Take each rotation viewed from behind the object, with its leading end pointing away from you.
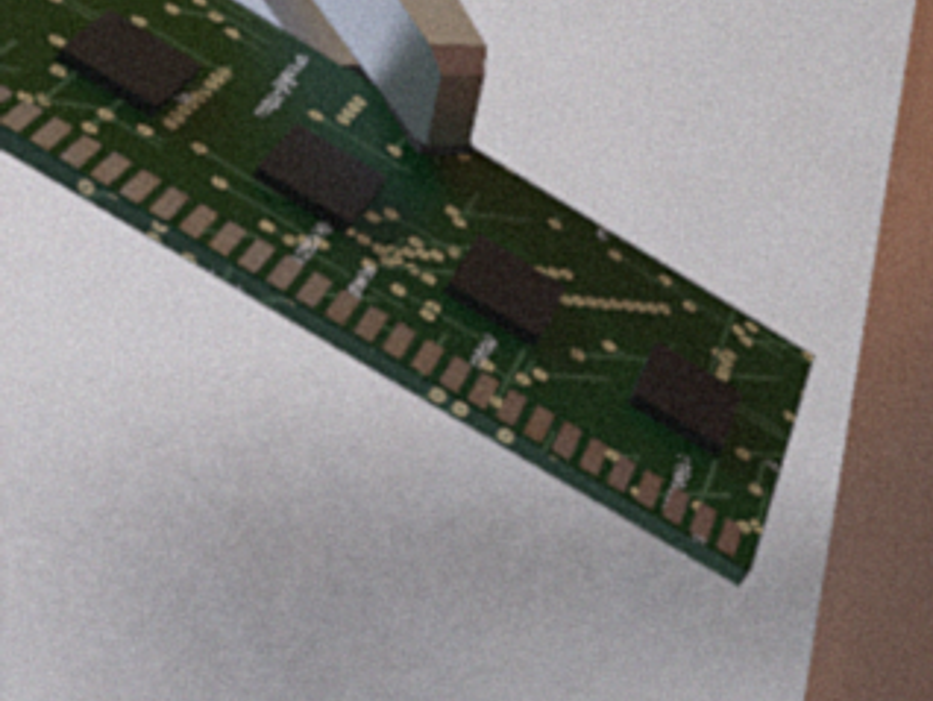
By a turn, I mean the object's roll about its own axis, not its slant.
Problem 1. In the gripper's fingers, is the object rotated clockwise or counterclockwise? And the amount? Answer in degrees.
16° counterclockwise
